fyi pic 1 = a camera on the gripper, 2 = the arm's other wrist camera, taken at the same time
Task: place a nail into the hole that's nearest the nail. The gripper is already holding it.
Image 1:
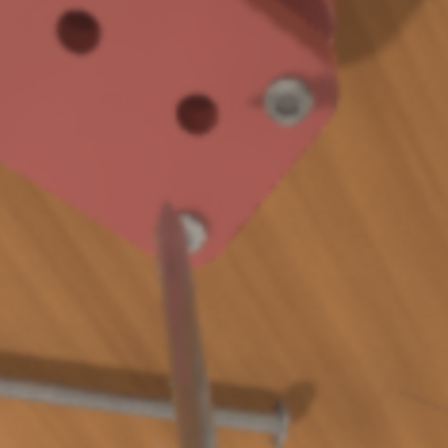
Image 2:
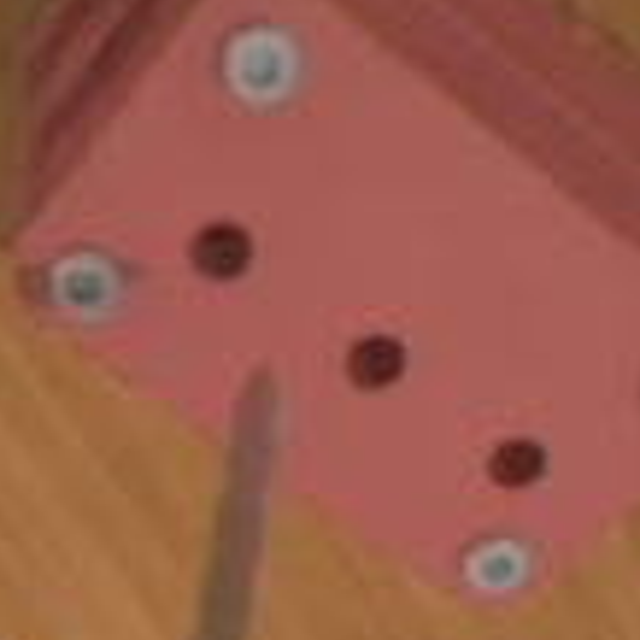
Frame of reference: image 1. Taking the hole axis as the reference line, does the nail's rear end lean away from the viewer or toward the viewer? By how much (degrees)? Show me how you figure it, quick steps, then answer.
If it were straight, the nail would be seen about 32° from end-on
It's seen about 34° from end-on
Its rear end leans 34 - 32 = 2° away from the viewer, so its tip points toward the viewer
Final answer: away, 2°

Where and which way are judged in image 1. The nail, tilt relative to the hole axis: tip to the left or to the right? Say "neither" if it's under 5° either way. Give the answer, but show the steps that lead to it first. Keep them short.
Tip at [165, 201]
30 mm back along its center line: [191, 398]
If it were straight, that would be at [149, 390]
The difference has a component of 43.3 px to the right
At about 11.02 px/mm, that's 43.3 / 11.02 = 3.9 mm
Its rear end leans asin(3.9 / 30) = 7° that way, so its tip points to the left
Final answer: left
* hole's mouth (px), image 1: [197, 114]
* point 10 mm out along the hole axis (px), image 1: [193, 165]
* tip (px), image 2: [266, 364]
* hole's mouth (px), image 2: [220, 252]
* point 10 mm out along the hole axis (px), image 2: [223, 330]
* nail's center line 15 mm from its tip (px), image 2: [244, 491]
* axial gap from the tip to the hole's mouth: 15.3 mm
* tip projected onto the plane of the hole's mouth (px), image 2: [259, 241]
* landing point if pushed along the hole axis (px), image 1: [172, 121]

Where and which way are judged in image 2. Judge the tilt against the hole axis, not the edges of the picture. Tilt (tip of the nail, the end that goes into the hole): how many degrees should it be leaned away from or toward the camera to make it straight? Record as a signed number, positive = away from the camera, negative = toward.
-3°

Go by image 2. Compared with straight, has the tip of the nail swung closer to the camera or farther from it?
farther
